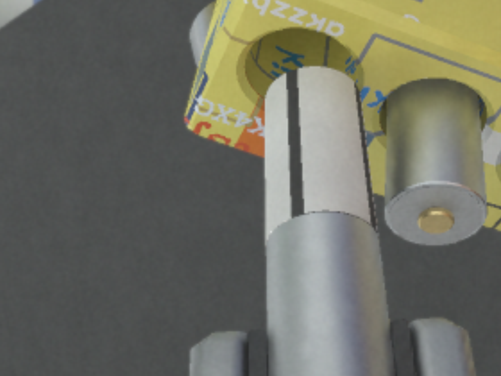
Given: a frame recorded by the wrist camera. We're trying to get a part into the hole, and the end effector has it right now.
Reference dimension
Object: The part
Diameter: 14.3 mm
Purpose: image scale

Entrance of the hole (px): (299, 76)
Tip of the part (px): (312, 100)
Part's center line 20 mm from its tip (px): (319, 204)
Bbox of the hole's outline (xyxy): [243, 32, 356, 116]
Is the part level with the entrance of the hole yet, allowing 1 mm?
Yes
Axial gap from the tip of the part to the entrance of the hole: 0.9 mm
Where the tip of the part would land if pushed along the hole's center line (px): (313, 96)
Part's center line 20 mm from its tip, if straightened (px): (300, 204)
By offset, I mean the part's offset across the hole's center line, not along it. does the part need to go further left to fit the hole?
yes
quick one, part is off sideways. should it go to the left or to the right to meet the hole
to the left
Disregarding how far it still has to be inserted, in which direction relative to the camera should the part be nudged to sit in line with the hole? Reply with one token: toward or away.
toward
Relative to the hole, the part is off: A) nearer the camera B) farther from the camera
B
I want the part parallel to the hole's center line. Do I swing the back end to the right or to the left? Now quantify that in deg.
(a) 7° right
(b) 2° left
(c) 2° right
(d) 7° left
d
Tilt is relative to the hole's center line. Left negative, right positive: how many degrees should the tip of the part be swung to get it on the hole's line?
7°
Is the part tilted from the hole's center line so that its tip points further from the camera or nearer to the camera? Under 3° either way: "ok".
ok
